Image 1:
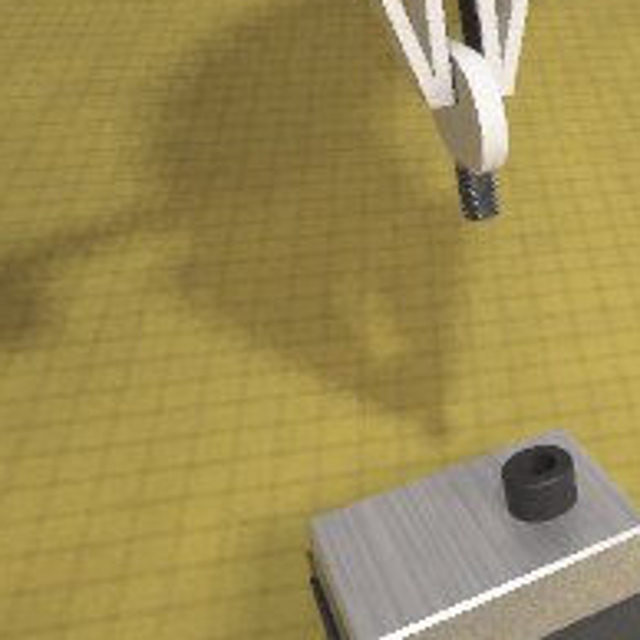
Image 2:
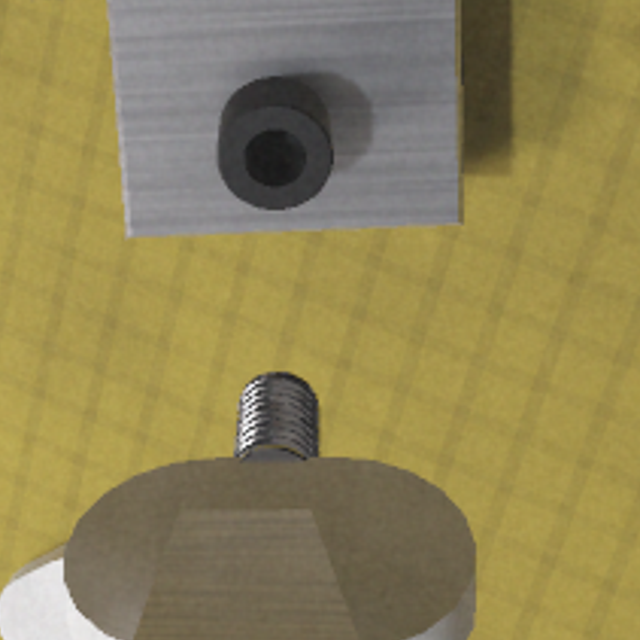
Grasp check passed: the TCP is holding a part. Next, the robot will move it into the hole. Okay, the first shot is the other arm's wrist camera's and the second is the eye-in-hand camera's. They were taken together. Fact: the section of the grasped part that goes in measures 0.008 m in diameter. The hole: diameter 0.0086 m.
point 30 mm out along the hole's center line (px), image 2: (274, 272)
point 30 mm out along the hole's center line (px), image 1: (518, 344)

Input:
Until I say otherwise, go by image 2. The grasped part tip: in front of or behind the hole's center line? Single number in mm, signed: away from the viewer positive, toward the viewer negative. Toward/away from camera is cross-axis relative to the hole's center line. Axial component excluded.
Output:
-3

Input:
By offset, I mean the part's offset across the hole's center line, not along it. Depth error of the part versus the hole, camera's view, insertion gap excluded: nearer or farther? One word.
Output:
nearer
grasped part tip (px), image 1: (482, 214)
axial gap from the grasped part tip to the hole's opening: 60 mm

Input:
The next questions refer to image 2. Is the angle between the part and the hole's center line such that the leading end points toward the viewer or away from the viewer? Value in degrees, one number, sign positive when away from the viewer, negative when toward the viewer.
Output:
1
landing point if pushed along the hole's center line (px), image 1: (521, 468)
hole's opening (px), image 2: (275, 158)
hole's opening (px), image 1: (536, 464)
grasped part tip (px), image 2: (279, 405)
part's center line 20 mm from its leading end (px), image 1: (466, 120)
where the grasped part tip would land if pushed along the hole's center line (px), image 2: (278, 135)

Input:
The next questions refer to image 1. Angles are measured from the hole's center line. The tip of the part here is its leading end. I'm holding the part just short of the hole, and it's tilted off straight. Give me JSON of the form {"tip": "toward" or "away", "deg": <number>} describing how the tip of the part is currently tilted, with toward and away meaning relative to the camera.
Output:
{"tip": "away", "deg": 2}

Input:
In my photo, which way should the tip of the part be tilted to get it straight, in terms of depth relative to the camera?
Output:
Toward the camera
